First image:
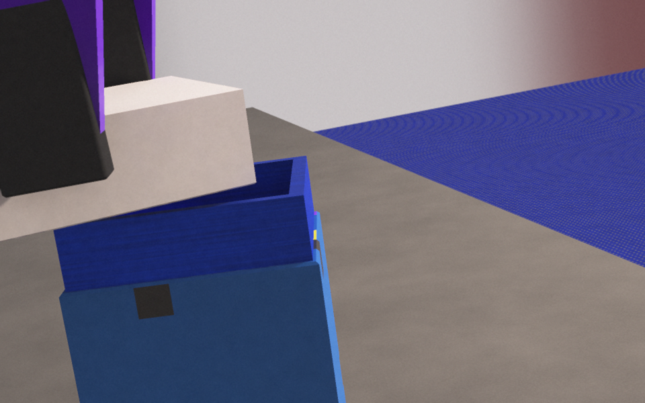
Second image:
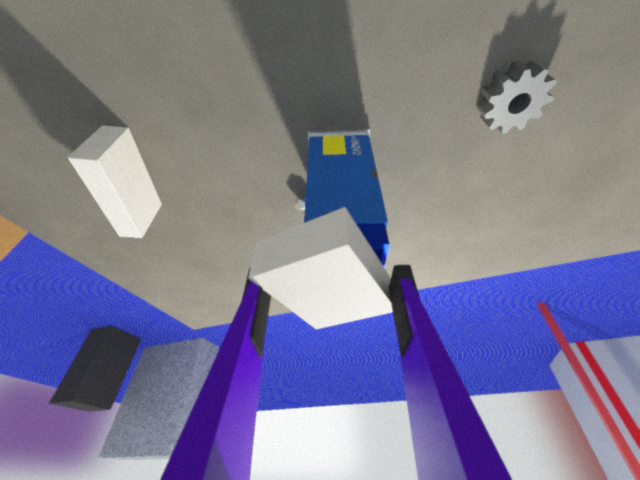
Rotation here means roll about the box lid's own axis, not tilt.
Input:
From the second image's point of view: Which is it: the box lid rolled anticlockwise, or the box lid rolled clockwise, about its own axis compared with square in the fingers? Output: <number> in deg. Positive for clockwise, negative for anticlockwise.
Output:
-27
